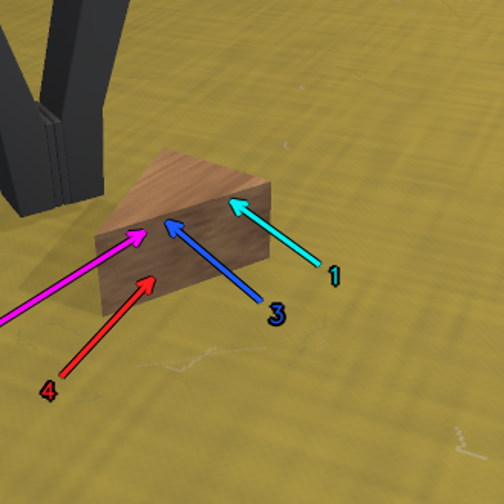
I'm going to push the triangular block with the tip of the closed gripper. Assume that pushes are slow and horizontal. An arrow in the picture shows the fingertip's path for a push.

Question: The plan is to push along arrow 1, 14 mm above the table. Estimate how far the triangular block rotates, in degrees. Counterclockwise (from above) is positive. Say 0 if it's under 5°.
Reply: 25
